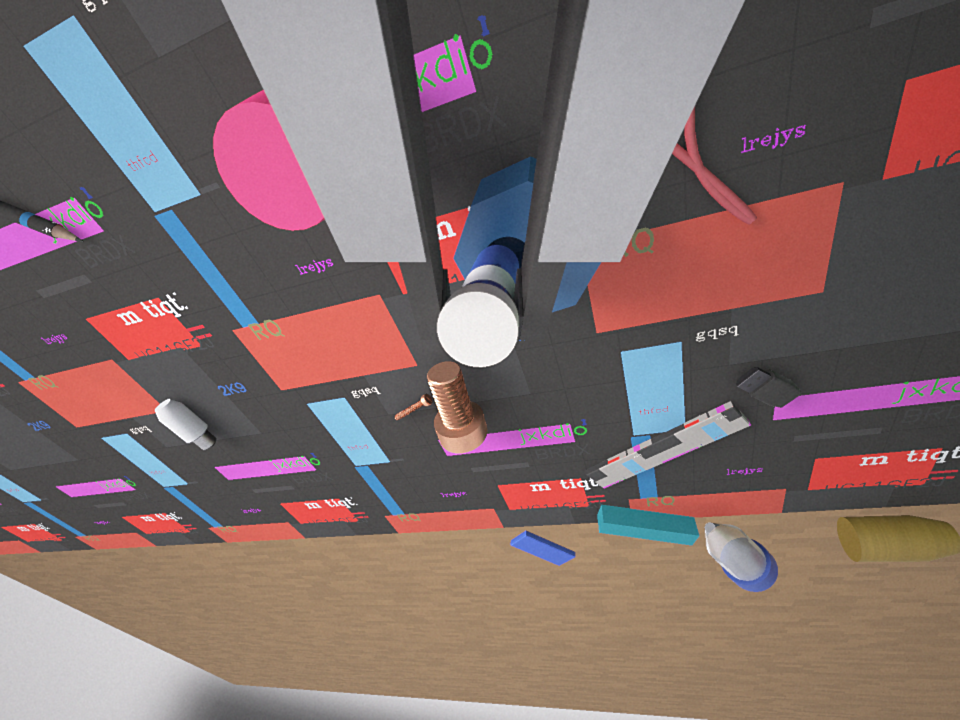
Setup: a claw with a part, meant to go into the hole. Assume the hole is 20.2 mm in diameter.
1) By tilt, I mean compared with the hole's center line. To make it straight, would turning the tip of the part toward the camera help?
Yes
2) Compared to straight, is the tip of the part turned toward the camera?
No
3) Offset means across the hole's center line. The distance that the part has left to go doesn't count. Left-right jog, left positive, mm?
-3.9 mm
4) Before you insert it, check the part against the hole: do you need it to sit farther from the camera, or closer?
Closer
